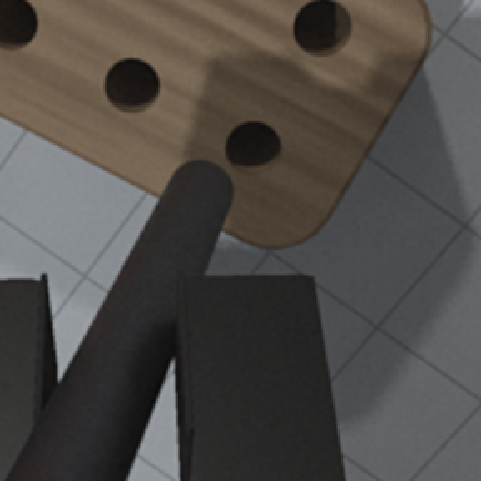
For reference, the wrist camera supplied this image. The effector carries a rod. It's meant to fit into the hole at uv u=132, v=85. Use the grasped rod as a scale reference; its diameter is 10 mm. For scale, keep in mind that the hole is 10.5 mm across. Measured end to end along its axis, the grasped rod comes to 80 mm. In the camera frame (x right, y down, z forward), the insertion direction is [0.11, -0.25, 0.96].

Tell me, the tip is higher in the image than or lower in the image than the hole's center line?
lower

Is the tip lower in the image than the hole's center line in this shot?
yes

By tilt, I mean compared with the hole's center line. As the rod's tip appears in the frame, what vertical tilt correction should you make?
Tip tilted down

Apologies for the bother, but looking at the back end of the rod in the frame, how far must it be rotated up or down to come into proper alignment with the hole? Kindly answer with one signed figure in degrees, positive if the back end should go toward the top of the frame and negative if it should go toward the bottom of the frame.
+5.6°

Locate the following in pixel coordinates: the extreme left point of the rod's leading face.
(173, 186)

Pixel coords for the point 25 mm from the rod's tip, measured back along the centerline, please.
(169, 259)

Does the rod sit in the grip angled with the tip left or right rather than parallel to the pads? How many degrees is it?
13.8 degrees right

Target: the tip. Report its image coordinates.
(201, 189)

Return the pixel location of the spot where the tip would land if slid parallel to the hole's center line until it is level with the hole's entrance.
(206, 131)

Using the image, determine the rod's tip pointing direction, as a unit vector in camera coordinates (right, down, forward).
[0.25, -0.34, 0.91]

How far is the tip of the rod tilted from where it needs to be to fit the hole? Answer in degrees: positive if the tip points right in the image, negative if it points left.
+8.3°
